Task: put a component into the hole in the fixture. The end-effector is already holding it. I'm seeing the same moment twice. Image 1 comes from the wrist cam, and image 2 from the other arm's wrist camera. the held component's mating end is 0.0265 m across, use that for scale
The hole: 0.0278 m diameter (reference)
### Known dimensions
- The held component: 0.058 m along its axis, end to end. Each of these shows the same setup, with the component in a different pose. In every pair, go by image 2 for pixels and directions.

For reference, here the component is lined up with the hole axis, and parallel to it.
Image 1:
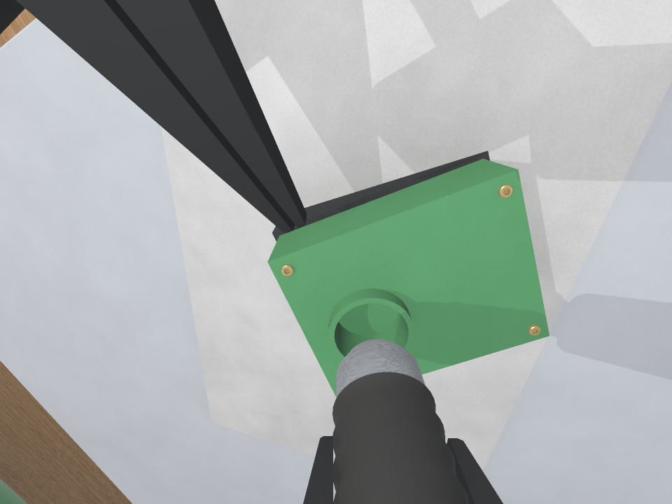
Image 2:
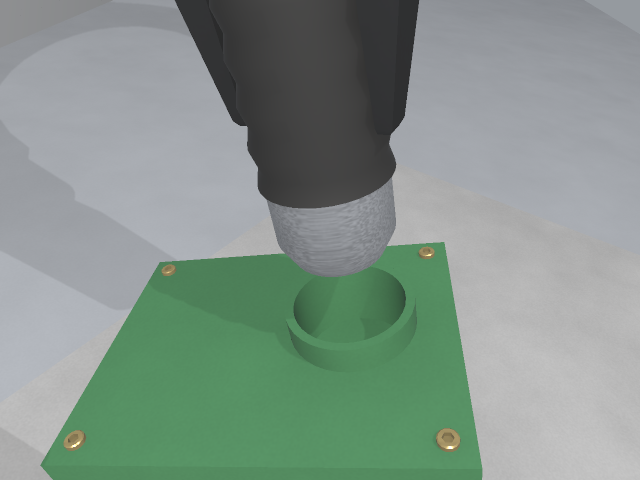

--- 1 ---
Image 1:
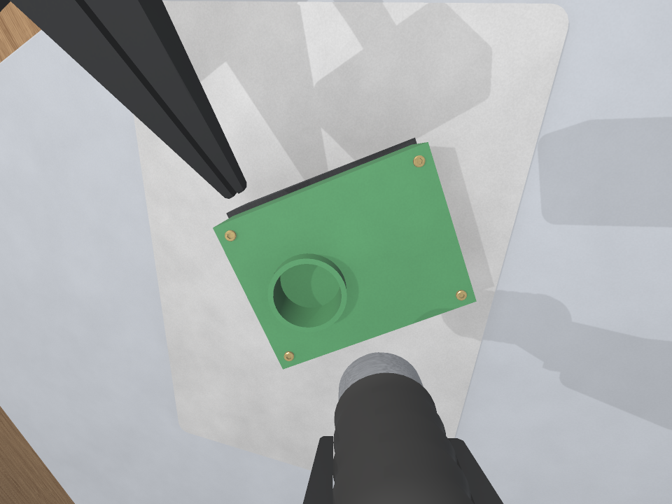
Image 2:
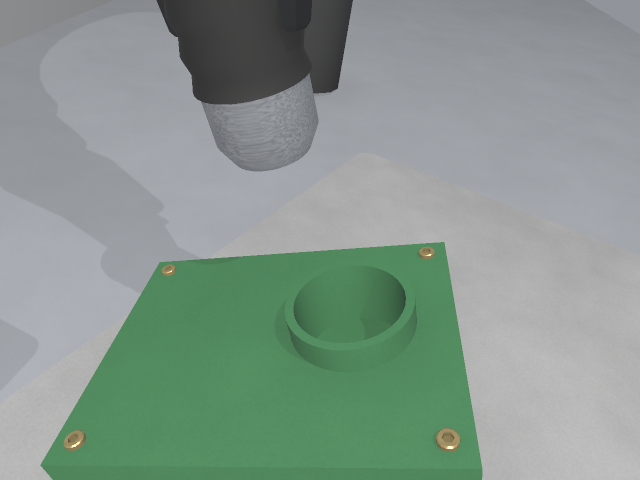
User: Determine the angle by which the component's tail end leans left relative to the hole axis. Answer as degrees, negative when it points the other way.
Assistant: +1.6

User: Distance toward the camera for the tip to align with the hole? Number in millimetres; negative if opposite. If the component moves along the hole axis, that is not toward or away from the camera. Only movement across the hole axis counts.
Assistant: +29

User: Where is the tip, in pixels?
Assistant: [272, 149]

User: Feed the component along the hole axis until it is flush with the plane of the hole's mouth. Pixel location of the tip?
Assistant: [295, 244]

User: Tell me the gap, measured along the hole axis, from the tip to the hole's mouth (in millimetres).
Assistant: 31 mm

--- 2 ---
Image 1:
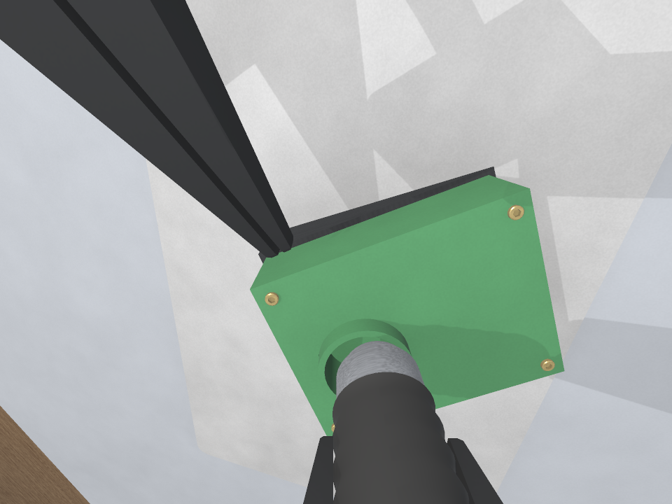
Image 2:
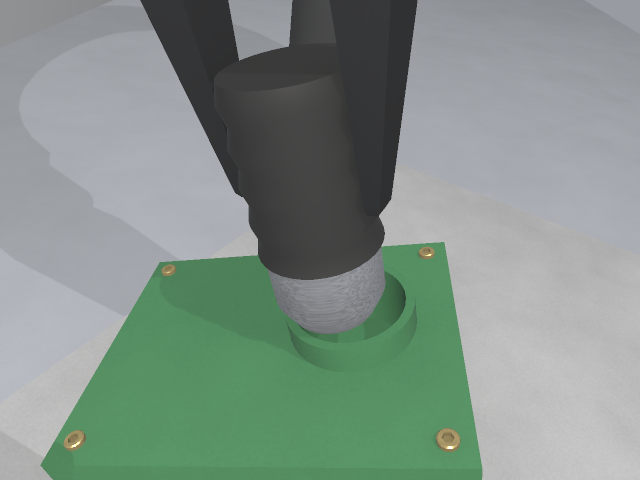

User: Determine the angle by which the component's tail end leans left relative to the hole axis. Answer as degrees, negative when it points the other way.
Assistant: 0.0

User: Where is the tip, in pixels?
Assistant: [333, 303]

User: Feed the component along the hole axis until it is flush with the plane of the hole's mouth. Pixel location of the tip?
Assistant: [333, 303]

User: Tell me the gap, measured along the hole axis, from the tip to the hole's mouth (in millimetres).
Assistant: 0 mm

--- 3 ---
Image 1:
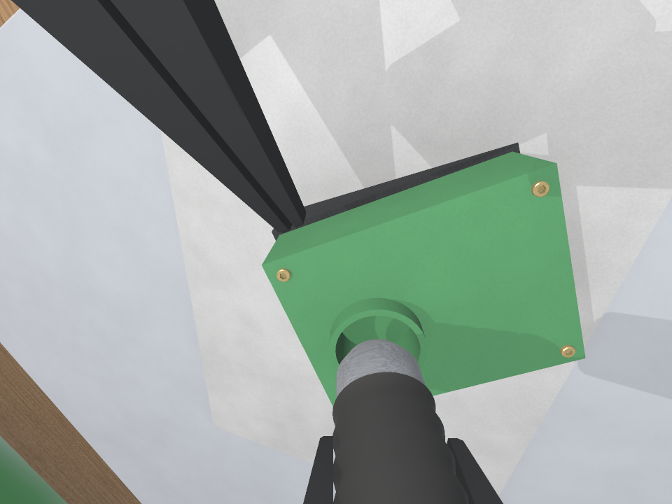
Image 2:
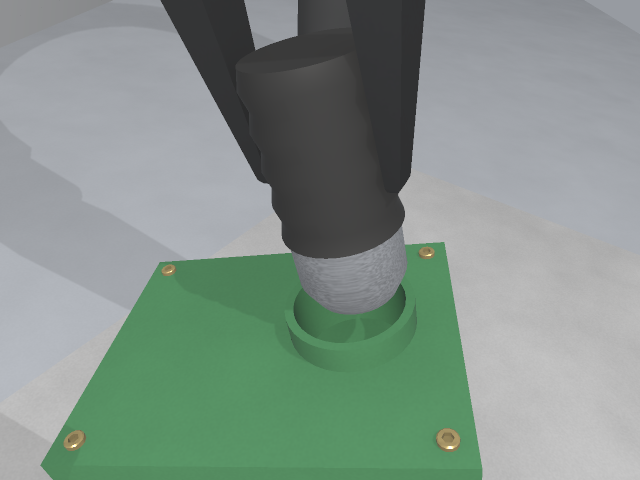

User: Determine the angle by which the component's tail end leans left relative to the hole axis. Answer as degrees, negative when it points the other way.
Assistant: +2.7

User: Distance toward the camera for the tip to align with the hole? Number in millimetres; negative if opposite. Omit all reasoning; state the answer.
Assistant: +4

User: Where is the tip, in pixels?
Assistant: [356, 285]

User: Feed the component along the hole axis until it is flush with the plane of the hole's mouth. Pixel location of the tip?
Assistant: [357, 289]

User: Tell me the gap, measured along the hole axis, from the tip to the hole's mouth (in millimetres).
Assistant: 1 mm
